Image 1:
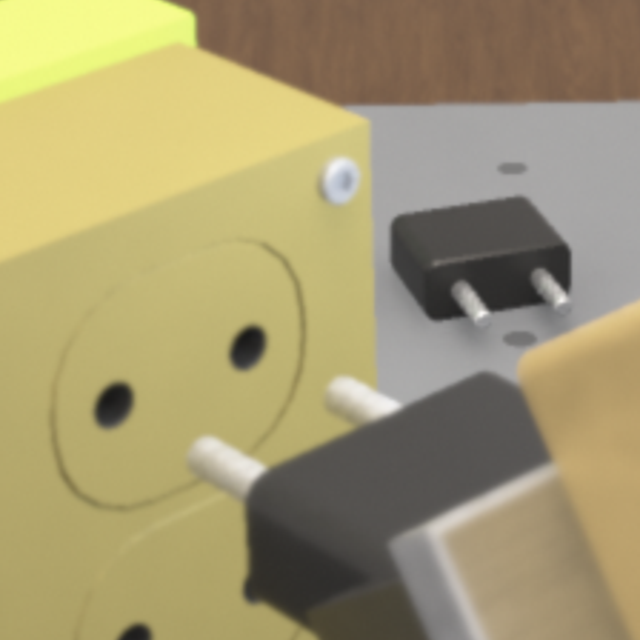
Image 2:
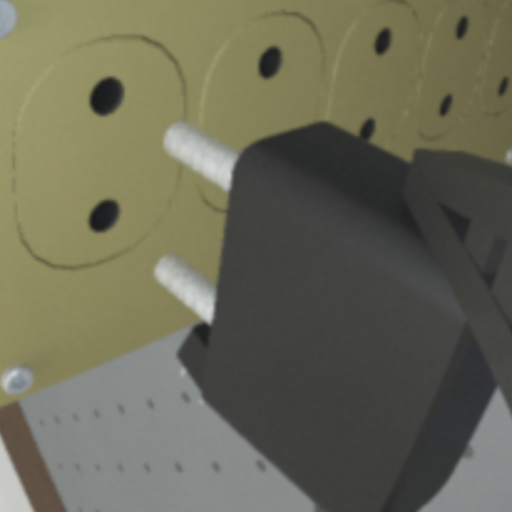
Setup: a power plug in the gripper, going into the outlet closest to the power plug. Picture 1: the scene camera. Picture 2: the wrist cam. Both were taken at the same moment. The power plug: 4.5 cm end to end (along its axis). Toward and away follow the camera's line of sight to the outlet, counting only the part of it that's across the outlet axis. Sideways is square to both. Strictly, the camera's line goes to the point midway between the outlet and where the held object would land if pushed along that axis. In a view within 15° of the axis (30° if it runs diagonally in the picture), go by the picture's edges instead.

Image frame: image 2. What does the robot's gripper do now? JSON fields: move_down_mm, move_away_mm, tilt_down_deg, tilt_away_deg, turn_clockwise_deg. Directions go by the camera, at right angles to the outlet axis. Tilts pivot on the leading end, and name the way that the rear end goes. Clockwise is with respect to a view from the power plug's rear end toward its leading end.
{"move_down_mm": 0.0, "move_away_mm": 0.0, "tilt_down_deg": 0, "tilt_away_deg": 0, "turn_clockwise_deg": 0}
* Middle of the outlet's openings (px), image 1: (182, 376)
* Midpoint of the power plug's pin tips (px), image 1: (269, 423)
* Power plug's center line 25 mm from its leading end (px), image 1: (426, 510)
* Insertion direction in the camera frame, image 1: [-0.66, -0.34, 0.67]
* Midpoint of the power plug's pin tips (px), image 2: (170, 204)
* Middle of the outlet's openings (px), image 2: (105, 158)
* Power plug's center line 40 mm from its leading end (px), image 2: (426, 388)
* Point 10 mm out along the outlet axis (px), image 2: (147, 188)
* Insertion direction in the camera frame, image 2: [-0.57, -0.43, 0.70]
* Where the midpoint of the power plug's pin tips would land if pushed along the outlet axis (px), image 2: (105, 158)
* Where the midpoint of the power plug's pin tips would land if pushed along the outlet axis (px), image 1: (182, 376)
